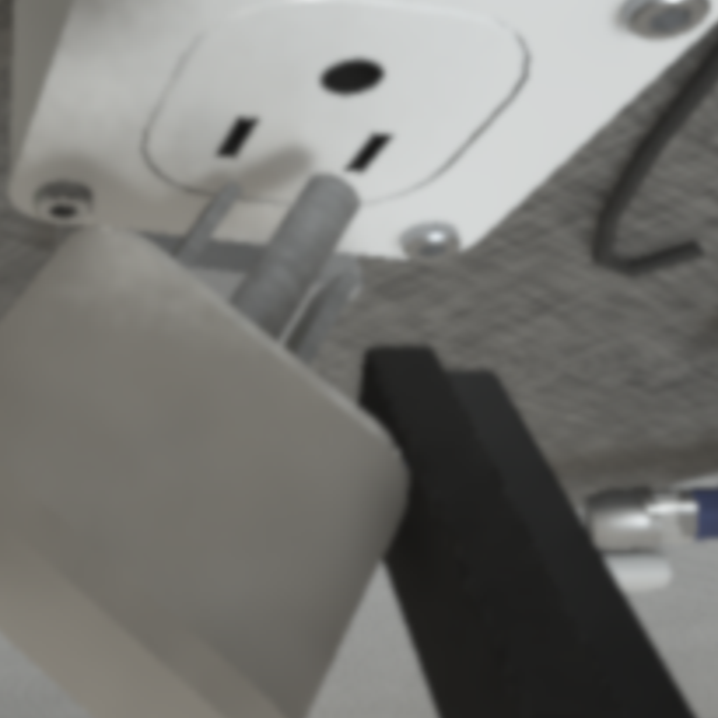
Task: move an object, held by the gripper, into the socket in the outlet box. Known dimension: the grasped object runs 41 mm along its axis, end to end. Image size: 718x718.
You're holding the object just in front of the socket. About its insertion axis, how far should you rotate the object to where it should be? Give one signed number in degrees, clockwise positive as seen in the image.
-5°

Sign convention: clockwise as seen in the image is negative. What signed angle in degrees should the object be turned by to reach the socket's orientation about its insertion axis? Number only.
5

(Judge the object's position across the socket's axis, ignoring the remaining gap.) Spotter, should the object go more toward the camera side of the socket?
Yes

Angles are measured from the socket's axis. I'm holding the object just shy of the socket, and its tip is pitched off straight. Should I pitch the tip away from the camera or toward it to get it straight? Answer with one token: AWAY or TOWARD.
TOWARD

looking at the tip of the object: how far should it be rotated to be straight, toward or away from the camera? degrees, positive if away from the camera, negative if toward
-16°

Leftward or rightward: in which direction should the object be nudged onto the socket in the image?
Rightward

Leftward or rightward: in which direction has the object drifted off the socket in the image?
Leftward

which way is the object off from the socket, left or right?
left

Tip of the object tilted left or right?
Right

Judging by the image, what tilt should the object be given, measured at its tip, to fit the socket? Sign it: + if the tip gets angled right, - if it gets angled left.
-31°

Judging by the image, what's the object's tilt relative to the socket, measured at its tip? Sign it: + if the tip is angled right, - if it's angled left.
31°
